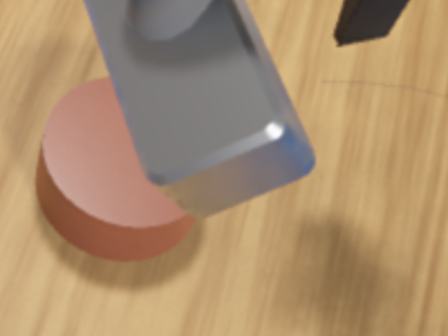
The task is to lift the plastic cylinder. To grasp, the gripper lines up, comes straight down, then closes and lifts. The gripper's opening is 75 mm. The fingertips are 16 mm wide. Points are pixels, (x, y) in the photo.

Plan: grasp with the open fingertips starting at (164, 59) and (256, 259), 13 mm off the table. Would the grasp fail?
Yes
